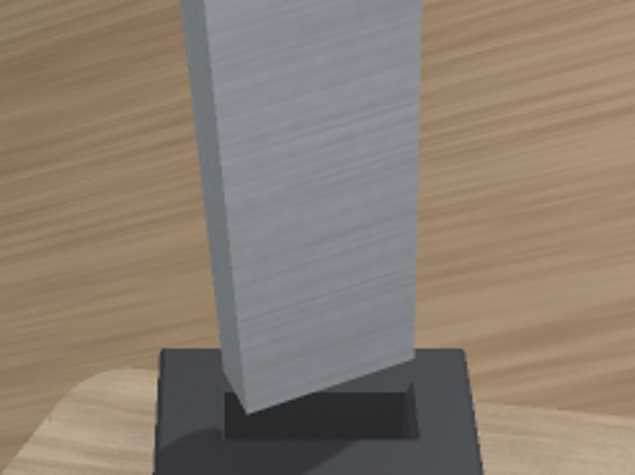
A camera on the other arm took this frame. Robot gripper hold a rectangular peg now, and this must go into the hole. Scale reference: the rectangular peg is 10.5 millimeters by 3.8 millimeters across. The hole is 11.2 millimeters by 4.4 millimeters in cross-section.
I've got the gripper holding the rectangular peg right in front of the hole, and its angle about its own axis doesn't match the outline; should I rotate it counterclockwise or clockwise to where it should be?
Rotate it 21° clockwise.

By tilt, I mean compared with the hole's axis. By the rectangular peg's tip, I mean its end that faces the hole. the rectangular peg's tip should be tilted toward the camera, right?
yes

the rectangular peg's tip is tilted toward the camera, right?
no

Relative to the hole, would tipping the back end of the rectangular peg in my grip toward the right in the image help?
Yes

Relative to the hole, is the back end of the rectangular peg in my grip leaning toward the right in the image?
No

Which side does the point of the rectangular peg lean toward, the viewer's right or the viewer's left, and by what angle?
The viewer's right, 3°
